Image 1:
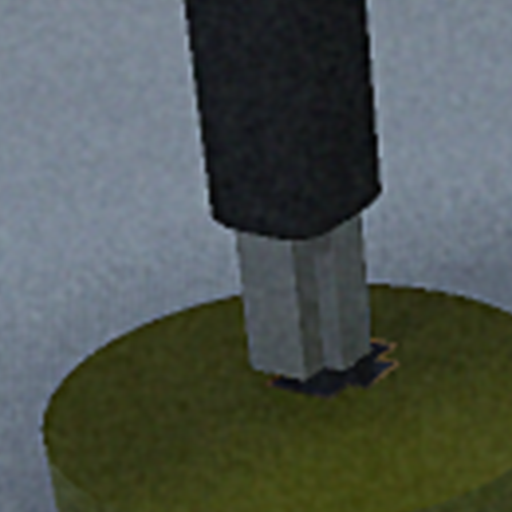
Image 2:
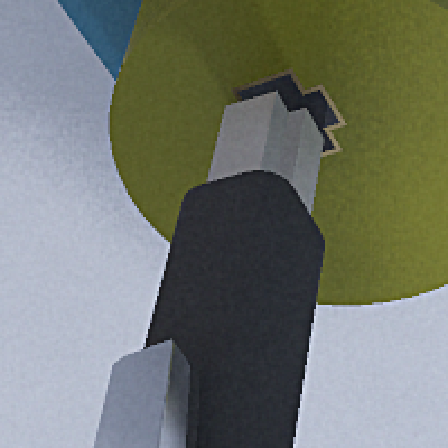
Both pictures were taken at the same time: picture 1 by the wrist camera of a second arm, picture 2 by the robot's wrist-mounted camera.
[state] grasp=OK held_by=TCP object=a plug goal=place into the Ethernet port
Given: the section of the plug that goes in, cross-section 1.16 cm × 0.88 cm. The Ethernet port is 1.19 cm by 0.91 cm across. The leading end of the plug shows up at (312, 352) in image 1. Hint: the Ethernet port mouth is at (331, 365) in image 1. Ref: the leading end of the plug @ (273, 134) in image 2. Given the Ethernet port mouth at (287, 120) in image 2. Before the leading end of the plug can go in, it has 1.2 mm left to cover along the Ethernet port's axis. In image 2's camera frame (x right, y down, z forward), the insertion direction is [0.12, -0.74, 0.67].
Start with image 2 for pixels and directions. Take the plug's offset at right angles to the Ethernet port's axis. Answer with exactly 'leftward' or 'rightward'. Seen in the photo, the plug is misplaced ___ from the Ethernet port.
leftward
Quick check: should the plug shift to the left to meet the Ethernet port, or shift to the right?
It should shift to the right.
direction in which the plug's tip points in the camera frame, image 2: [0.13, -0.73, 0.67]
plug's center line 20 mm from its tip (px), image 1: (292, 157)
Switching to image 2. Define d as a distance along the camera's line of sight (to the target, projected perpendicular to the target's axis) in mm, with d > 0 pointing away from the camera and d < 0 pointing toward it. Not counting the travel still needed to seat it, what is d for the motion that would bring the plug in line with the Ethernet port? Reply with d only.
-1
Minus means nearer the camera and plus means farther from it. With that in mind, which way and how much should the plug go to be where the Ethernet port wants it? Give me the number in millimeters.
-1 mm
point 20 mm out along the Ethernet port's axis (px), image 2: (263, 239)
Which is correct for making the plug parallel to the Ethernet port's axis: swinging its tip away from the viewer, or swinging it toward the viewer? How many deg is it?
0°
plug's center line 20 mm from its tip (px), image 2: (248, 254)
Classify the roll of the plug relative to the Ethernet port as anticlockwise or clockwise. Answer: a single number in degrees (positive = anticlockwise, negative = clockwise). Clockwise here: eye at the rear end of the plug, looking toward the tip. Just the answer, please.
-2
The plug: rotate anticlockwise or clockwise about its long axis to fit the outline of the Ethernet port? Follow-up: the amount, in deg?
2° anticlockwise
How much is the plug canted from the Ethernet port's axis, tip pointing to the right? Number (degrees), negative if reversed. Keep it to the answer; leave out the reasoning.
0
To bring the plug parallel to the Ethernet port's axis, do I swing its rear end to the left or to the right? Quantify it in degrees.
0°
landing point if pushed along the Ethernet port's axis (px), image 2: (274, 127)
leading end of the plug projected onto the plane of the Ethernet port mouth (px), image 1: (313, 363)
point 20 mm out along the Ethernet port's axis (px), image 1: (311, 171)
